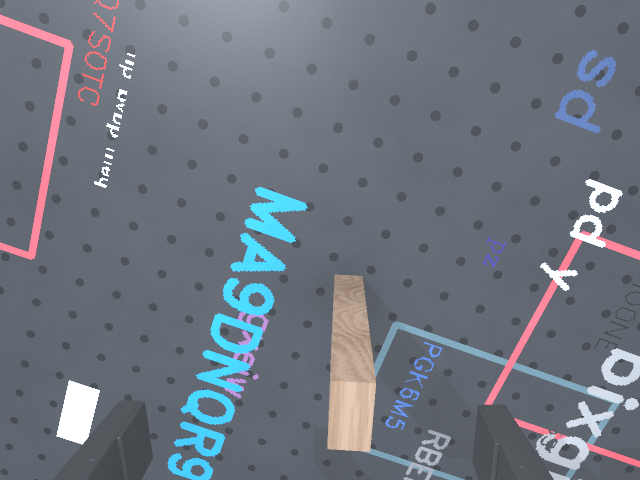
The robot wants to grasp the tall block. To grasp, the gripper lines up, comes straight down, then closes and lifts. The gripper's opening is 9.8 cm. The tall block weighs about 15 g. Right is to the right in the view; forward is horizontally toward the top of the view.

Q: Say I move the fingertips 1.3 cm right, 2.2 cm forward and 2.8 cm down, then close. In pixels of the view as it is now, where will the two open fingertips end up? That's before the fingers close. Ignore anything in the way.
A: (210, 322) and (494, 323)

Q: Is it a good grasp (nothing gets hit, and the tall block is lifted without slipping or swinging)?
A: Yes

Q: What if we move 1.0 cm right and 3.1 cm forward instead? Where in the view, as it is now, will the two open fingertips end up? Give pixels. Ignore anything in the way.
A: (172, 340) and (521, 342)

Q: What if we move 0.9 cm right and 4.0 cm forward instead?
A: (167, 312) and (523, 312)
